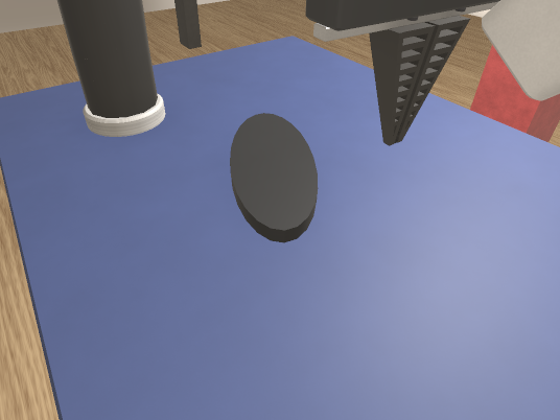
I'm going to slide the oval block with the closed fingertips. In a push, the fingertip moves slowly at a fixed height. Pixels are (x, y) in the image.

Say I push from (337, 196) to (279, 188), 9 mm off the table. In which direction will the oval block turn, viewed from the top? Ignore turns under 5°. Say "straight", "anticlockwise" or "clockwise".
clockwise
